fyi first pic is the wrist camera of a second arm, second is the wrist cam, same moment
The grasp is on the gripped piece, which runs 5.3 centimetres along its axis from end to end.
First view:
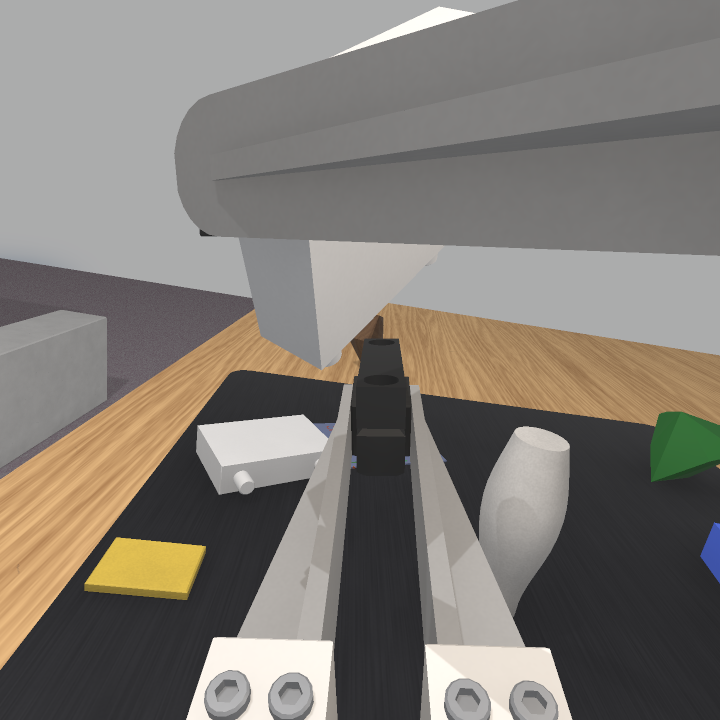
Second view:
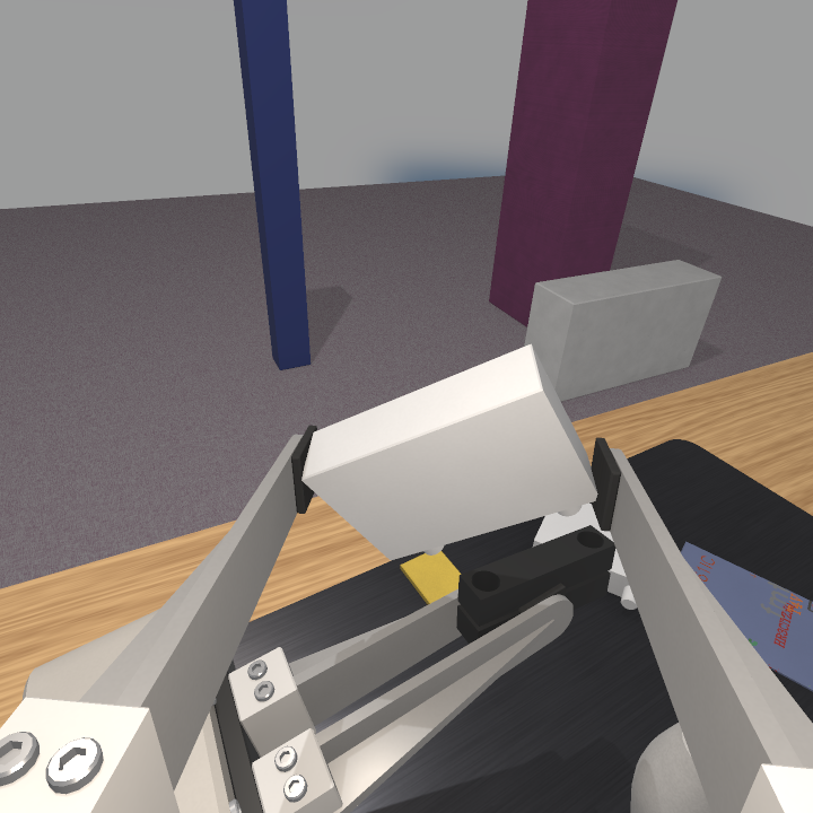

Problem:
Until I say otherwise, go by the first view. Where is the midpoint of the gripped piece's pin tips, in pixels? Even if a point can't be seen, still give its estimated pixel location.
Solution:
[377, 302]
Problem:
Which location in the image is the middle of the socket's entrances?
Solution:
[381, 358]
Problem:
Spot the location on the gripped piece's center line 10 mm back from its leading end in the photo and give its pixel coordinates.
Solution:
[379, 269]
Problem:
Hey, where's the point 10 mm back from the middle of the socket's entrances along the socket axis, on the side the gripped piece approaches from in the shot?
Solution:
[381, 324]
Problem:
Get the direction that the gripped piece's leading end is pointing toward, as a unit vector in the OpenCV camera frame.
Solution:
[0.00, 0.66, 0.75]
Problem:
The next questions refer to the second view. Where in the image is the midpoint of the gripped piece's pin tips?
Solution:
[498, 525]
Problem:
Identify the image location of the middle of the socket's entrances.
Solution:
[540, 559]
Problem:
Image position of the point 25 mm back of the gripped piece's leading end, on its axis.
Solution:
[462, 479]
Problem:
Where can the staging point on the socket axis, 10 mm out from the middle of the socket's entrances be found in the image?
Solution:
[543, 534]
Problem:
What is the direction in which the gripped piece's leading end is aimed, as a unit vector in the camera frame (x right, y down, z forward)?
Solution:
[0.49, 0.63, 0.61]
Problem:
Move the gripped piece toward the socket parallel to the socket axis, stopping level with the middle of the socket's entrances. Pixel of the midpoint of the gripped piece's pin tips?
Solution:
[494, 574]
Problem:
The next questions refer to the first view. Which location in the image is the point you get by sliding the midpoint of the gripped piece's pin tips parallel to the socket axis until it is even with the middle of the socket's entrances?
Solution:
[377, 375]
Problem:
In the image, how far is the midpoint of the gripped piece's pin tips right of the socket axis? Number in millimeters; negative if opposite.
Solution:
-1.0
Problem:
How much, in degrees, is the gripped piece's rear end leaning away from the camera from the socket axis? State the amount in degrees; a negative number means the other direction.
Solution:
-34
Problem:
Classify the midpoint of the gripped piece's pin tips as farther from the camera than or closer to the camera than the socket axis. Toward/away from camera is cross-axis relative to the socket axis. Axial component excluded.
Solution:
closer
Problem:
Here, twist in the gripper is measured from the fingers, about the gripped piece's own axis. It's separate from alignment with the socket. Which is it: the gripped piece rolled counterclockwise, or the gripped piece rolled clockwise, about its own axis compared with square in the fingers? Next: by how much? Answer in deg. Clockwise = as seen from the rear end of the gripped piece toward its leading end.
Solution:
5 degrees counterclockwise
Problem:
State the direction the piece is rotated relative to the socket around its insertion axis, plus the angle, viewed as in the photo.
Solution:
clockwise, 33°
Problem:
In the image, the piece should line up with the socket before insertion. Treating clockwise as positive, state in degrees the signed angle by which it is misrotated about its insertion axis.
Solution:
+33°
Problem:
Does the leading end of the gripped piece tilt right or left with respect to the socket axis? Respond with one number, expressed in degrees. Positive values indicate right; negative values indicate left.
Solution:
-1
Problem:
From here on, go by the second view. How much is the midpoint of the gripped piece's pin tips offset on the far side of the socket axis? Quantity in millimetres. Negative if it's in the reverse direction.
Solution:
-10.9
